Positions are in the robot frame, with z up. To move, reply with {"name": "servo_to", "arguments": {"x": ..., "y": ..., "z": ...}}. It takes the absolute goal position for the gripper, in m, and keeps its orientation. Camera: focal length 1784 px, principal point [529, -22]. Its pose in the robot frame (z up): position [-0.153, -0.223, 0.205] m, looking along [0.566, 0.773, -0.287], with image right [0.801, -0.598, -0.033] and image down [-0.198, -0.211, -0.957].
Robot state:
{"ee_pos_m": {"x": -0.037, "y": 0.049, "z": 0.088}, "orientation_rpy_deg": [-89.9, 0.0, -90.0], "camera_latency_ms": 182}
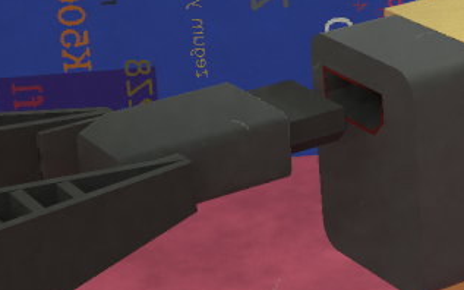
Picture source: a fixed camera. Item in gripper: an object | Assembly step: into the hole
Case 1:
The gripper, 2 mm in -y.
{"name": "servo_to", "arguments": {"x": -0.037, "y": 0.047, "z": 0.088}}
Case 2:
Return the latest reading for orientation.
[-89.9, 0.0, -90.0]
